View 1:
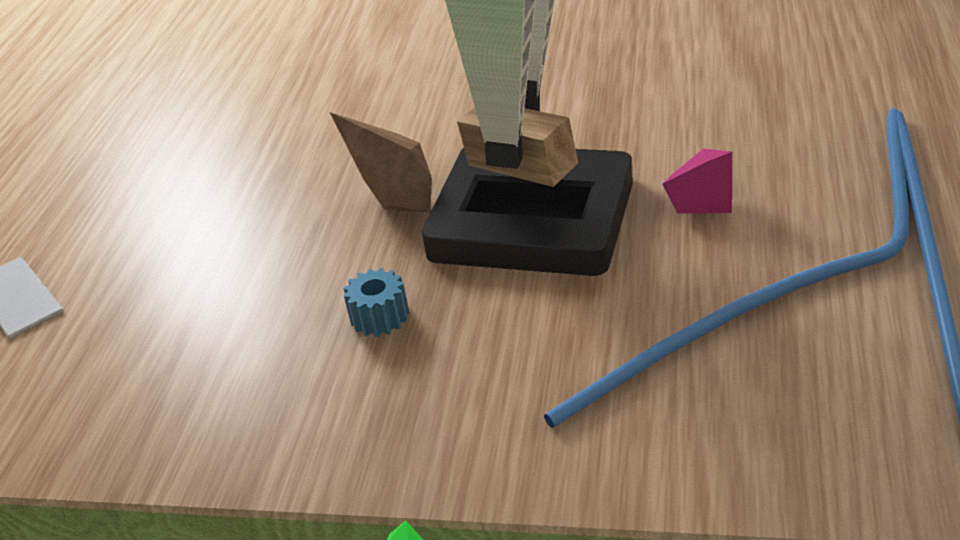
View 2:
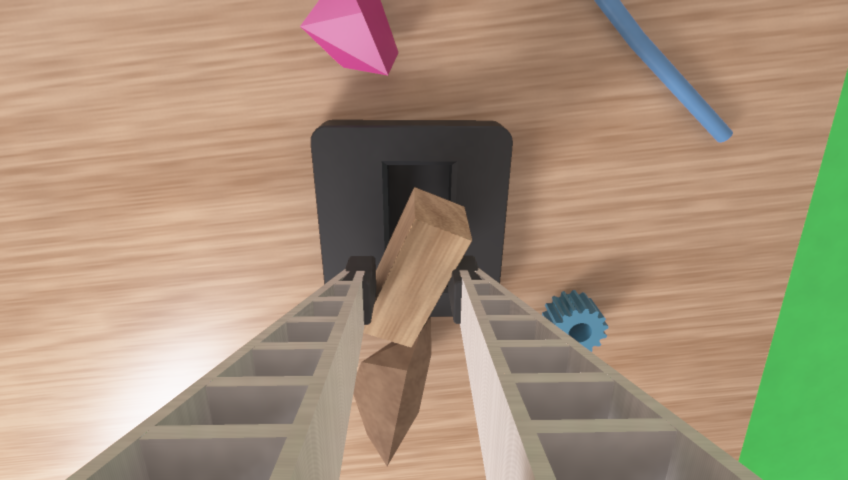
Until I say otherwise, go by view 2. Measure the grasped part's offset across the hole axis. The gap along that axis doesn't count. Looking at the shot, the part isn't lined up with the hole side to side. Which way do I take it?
Right

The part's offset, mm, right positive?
-3 mm

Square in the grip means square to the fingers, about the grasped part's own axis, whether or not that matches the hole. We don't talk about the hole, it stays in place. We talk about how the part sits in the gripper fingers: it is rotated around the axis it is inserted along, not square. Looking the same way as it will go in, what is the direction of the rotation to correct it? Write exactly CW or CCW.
CCW

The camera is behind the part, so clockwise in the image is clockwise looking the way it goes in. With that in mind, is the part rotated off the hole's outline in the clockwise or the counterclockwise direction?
It's rotated off in the clockwise direction.

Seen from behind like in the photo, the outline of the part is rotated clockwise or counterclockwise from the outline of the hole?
clockwise

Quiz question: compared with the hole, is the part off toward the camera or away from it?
Away from it

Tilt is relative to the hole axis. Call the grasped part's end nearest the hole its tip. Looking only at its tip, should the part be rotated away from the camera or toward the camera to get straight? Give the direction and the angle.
Away from the camera, 6°

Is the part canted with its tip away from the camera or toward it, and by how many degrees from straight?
Tip toward the camera, 6°

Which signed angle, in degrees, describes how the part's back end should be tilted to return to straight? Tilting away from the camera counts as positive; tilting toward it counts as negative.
-6°
